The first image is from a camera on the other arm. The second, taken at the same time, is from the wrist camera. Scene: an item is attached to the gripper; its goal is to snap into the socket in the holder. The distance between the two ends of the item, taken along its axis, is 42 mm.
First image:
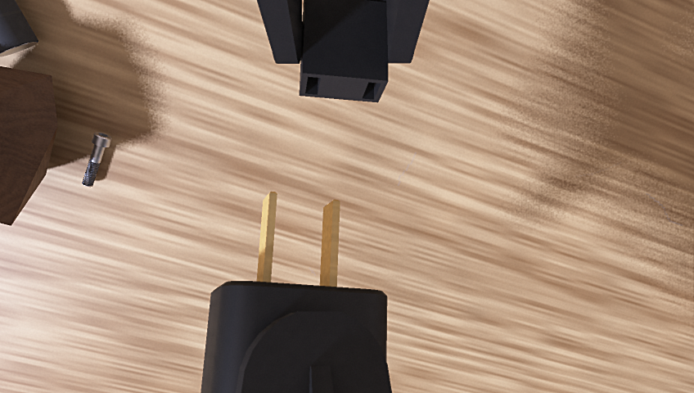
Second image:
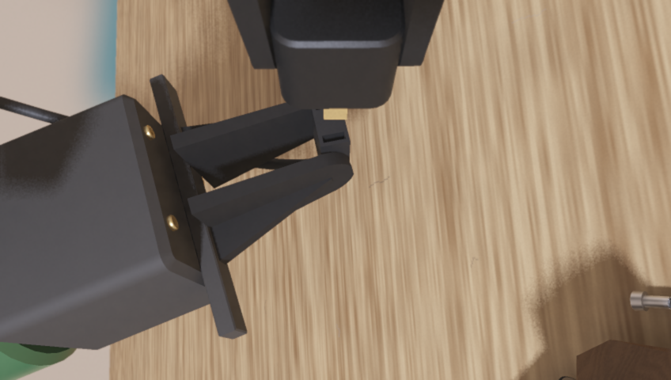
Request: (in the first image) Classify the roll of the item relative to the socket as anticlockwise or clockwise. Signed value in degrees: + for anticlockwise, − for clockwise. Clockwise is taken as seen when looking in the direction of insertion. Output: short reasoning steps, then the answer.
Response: Across its tip, its midline runs from x=266, y=194 to x=335, y=203
Matched to the socket, that would run from x=265, y=196 to x=336, y=201
So it's rolled about 11° clockwise
=> -11
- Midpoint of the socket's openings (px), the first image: x=342, y=88
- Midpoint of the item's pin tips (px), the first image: x=301, y=198
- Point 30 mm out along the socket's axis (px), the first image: x=339, y=225
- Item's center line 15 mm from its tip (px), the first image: x=297, y=274
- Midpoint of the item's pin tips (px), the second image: x=335, y=98
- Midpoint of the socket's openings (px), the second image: x=329, y=120
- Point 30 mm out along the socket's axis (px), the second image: x=328, y=65
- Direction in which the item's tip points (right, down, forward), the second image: [0.00, 0.37, 0.93]
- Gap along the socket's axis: 25.0 mm
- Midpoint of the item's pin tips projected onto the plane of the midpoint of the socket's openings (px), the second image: x=335, y=140
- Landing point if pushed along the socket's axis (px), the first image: x=306, y=86
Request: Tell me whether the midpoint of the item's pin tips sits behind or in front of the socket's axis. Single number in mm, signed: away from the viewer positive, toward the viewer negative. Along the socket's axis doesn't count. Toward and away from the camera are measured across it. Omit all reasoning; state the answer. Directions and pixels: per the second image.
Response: -7.5
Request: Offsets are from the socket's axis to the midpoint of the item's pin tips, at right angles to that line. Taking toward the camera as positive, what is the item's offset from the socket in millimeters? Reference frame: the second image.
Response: 7.5 mm
